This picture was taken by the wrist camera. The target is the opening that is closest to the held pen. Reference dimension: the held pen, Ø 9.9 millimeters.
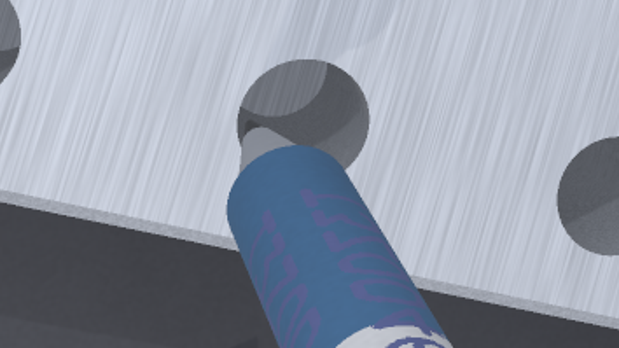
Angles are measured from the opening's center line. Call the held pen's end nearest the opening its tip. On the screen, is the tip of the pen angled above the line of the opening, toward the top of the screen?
Yes

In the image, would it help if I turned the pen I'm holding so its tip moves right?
Yes

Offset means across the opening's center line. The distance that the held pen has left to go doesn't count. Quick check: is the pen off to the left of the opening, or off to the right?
It's off to the left.

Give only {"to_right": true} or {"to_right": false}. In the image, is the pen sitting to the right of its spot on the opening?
{"to_right": false}
